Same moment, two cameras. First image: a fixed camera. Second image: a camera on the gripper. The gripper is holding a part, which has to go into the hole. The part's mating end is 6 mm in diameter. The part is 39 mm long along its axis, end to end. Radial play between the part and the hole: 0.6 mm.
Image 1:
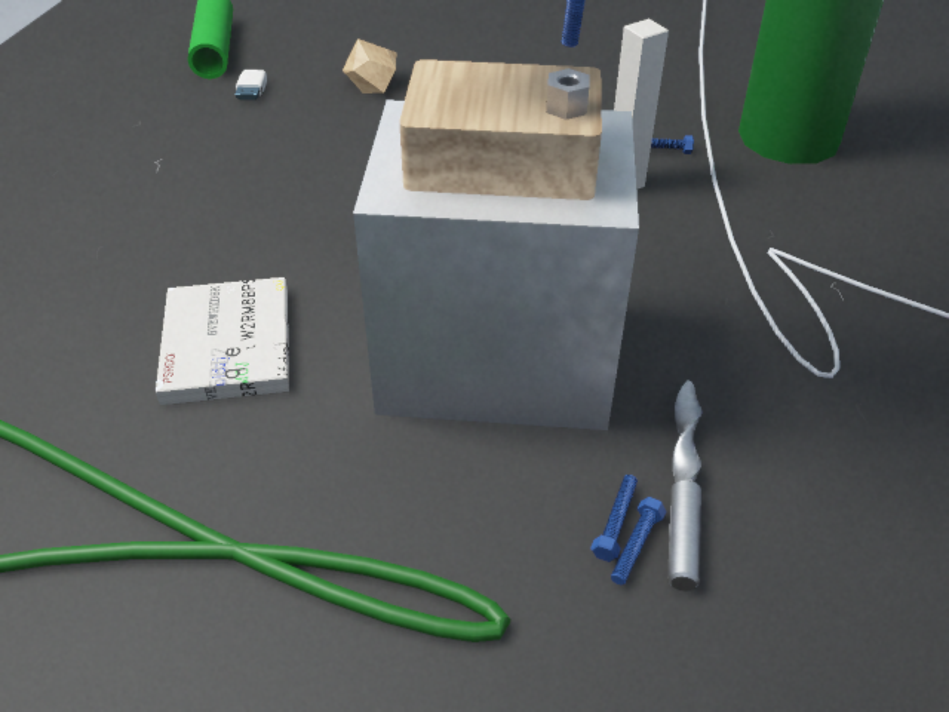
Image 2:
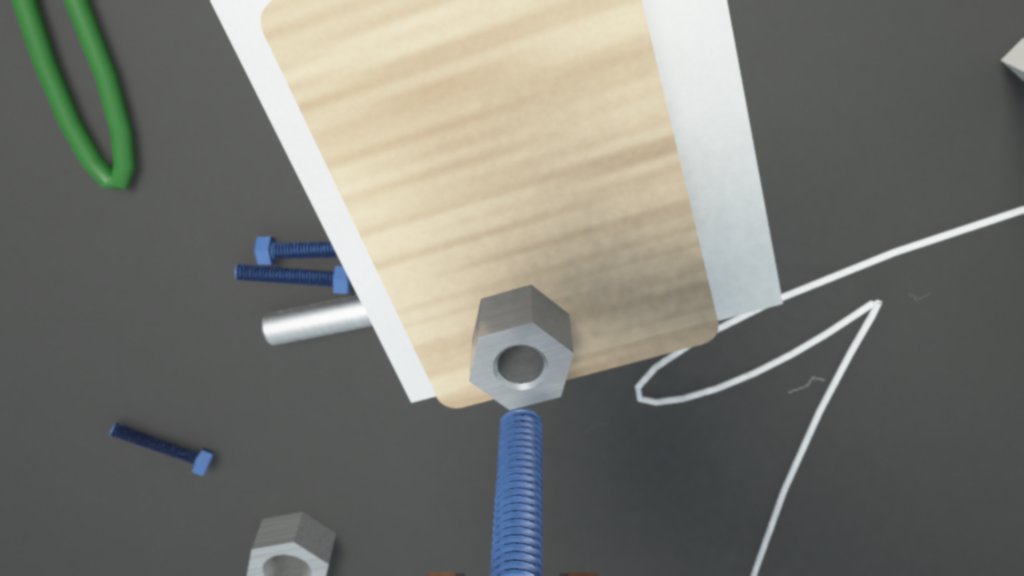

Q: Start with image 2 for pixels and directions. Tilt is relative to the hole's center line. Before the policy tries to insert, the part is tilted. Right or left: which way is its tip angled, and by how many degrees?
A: Right, 2 degrees
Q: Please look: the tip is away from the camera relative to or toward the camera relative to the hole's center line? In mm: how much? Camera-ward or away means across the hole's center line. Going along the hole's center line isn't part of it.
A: toward, 0.7 mm
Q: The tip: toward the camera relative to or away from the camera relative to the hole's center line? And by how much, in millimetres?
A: toward, 0.7 mm
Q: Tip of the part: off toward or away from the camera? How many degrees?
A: Toward, 5°
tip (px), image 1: x=569, y=43
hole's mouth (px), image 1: x=568, y=79
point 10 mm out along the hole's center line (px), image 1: x=570, y=53
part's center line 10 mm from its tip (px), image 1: x=573, y=16
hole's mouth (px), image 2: x=520, y=367
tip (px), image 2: x=521, y=422
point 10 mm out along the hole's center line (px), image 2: x=521, y=409
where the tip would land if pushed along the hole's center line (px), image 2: x=520, y=363
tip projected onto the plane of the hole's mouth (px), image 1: x=566, y=79
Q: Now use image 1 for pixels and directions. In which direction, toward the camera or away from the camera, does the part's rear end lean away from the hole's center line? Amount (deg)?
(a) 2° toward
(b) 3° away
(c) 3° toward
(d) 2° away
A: c
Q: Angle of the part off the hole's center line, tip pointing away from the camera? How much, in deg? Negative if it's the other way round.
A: 3
